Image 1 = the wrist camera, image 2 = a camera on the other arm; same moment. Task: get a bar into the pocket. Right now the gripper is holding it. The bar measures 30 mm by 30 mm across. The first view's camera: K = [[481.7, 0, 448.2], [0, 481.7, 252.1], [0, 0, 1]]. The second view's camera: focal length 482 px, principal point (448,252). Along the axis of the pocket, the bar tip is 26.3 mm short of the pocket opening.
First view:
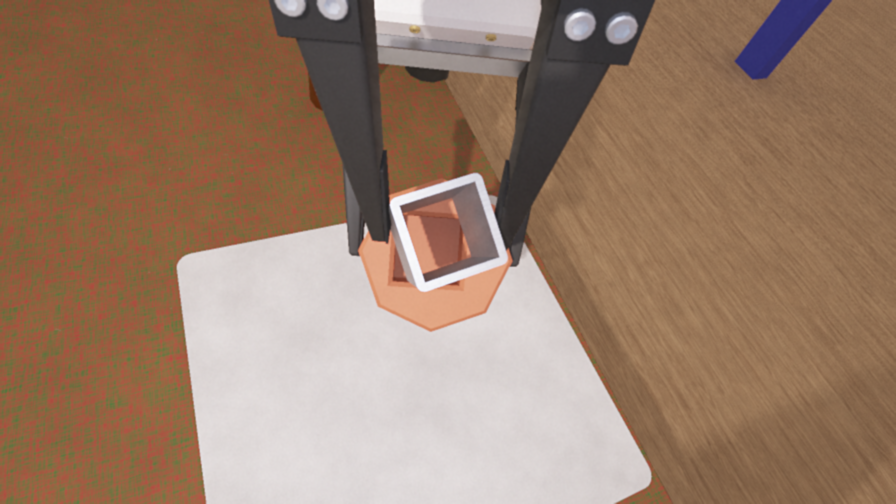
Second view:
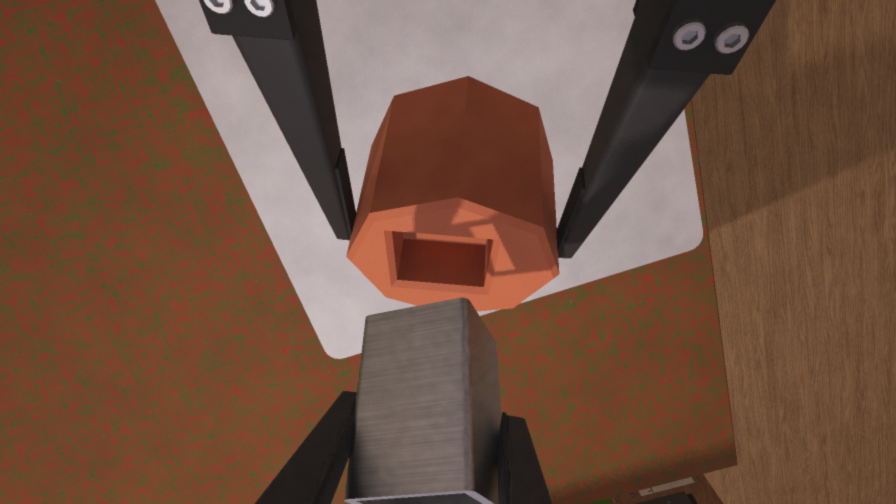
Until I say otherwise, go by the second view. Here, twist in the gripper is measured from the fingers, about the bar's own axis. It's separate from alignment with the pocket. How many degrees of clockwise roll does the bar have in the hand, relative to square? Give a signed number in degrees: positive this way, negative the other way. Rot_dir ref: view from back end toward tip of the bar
-23
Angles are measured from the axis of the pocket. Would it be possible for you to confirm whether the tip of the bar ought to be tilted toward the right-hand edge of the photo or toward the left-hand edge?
It ought to be tilted toward the right-hand edge.
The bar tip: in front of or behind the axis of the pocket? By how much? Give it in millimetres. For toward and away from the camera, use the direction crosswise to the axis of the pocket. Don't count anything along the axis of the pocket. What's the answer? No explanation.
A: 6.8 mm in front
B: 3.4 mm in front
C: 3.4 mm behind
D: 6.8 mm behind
A
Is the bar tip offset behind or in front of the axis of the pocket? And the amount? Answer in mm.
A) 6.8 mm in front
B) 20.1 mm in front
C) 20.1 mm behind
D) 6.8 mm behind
A
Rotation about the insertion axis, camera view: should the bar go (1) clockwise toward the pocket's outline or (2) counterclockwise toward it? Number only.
1
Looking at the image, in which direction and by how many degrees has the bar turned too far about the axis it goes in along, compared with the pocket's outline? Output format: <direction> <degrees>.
counterclockwise 22
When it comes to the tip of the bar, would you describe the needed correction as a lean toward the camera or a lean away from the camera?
Toward
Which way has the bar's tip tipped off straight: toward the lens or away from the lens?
Away from the lens, by 4°.
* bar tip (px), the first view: (432,237)
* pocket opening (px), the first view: (428,250)
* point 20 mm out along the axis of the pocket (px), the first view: (430,253)
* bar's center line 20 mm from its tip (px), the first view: (439,235)
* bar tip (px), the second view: (433,331)
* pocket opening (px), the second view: (441,265)
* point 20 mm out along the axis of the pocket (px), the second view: (435,321)
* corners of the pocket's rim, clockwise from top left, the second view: (390,234), (493,243), (483,292), (396,284)
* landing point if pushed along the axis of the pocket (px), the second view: (441,254)
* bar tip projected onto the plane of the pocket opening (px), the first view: (429,235)
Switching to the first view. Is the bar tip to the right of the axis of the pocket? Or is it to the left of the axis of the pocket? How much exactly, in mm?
0.5 mm right
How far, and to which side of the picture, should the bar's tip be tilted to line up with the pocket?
5° to the right
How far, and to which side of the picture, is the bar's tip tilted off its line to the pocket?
5° to the left
